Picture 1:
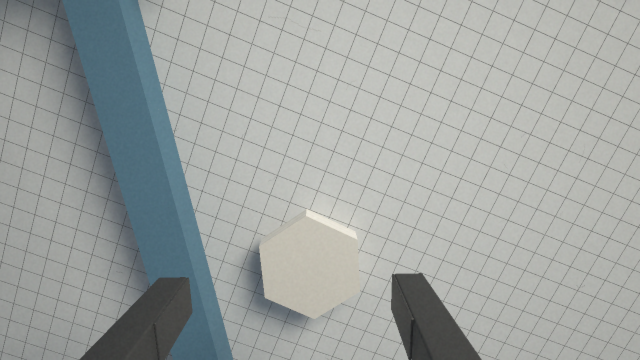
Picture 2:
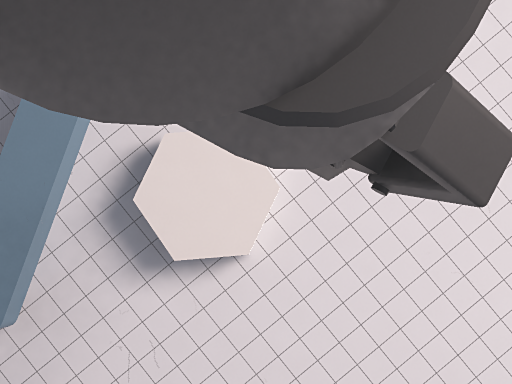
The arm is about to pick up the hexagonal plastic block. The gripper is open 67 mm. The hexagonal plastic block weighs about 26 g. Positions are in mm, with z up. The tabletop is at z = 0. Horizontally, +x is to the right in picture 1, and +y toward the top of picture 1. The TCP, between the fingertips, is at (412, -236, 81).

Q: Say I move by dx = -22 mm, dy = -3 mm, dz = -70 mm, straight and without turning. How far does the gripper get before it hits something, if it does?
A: About 64 mm
